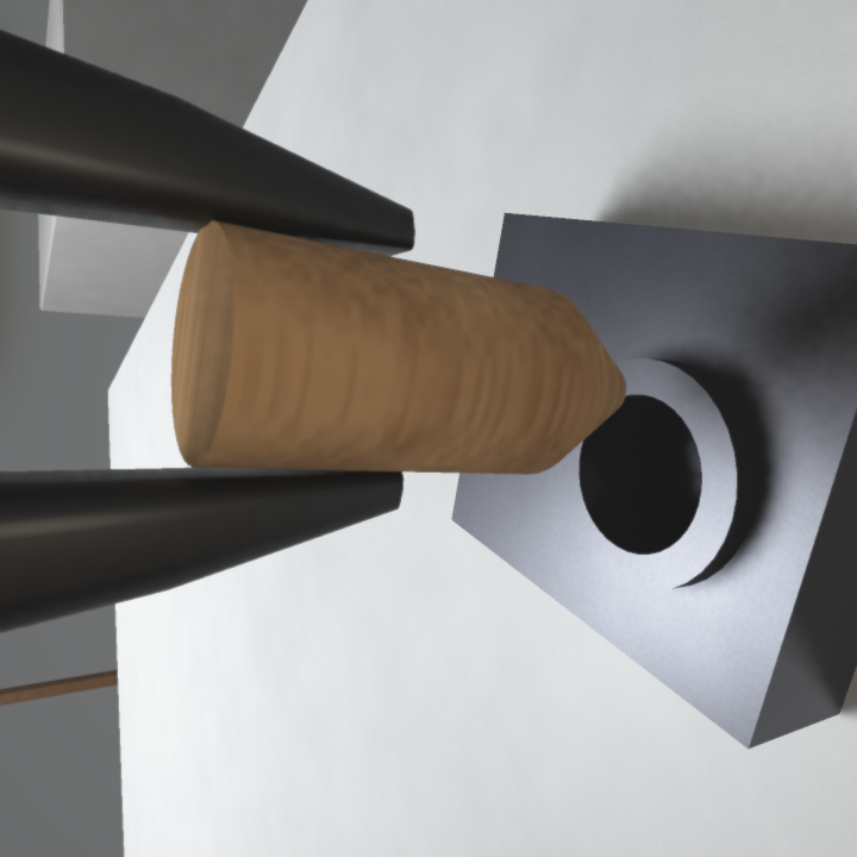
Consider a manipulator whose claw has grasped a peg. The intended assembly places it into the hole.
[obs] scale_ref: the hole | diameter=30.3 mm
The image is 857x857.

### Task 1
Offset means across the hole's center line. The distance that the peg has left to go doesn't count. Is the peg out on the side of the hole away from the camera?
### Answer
No
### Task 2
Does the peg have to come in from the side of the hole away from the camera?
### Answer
No
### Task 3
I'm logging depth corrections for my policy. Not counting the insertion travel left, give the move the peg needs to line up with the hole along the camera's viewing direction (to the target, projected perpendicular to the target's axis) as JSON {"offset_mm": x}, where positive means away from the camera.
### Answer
{"offset_mm": 6}
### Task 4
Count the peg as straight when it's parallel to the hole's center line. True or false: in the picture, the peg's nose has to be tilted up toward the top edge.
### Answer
True
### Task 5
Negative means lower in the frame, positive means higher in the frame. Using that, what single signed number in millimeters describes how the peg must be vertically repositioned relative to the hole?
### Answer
-15 mm
